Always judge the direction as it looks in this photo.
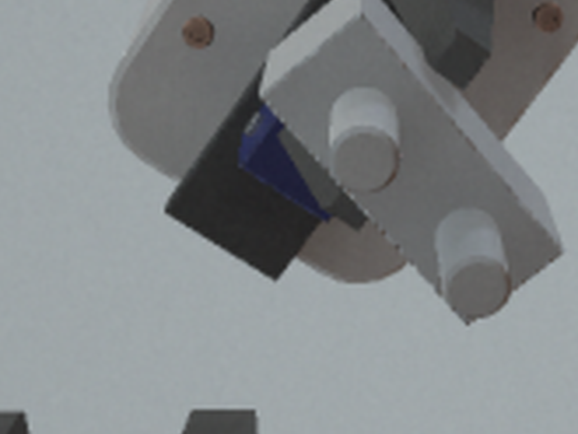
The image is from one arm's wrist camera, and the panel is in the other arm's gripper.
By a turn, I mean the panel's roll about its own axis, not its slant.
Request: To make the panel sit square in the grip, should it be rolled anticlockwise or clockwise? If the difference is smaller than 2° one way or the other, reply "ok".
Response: anticlockwise
